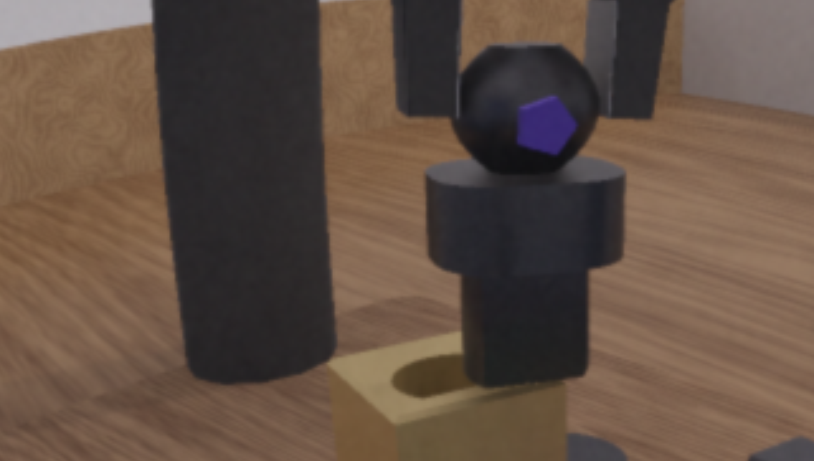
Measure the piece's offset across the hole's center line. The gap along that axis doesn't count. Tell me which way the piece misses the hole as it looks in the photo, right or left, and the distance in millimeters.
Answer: Right, 17 millimeters
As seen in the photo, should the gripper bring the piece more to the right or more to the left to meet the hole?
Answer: It should bring it more to the left.
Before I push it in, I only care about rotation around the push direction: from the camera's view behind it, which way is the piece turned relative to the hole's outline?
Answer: Clockwise
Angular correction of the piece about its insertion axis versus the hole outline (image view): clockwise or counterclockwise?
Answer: counterclockwise
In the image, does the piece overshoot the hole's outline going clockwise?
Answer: Yes.
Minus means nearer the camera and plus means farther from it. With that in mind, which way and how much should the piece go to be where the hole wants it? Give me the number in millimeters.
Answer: +7 mm
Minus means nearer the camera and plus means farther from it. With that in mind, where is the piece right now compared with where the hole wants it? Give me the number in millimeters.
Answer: -7 mm
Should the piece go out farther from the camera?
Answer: Yes
